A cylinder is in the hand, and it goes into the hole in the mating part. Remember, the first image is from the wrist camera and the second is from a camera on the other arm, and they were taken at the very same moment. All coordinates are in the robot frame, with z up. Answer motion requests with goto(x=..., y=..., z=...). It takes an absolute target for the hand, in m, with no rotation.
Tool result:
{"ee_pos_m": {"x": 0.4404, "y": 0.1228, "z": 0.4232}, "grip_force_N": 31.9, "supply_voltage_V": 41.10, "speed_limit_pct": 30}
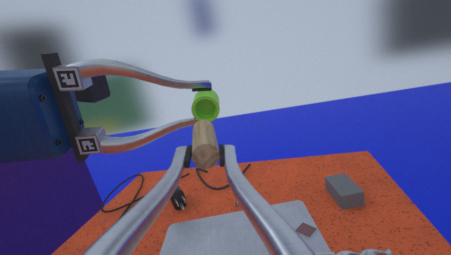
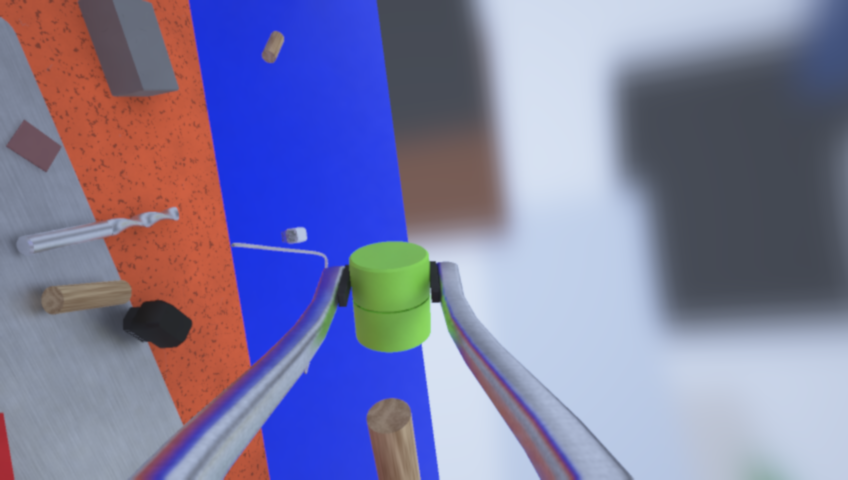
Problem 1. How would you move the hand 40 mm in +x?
goto(x=0.4804, y=0.1228, z=0.4232)

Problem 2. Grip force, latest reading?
31.9 N
